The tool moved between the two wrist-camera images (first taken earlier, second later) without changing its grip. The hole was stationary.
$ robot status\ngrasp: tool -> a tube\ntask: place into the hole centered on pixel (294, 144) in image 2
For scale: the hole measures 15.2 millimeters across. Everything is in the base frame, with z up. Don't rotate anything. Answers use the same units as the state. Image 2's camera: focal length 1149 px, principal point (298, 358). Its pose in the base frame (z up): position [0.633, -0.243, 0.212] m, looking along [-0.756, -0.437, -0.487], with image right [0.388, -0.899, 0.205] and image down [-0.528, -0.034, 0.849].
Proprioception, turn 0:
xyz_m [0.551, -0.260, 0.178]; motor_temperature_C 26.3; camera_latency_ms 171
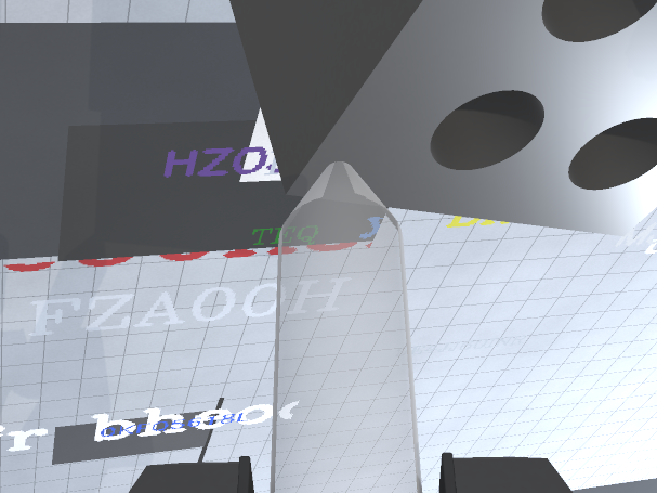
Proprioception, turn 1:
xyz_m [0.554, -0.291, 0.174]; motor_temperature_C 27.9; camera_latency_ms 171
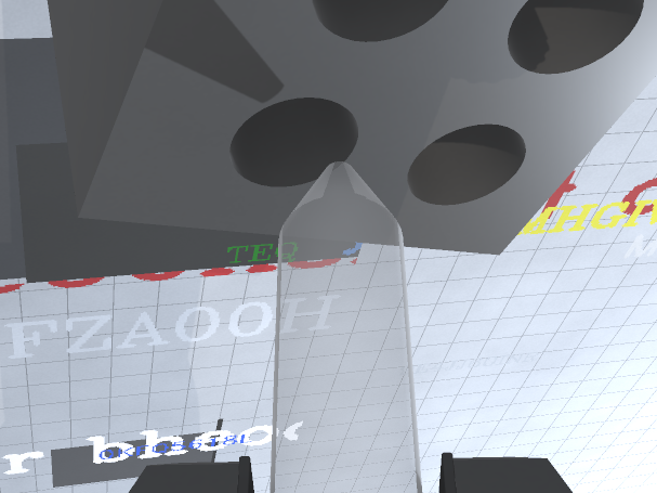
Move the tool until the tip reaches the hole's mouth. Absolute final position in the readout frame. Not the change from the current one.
[0.552, -0.287, 0.169]
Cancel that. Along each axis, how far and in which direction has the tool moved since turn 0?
[0.003, -0.031, -0.004]
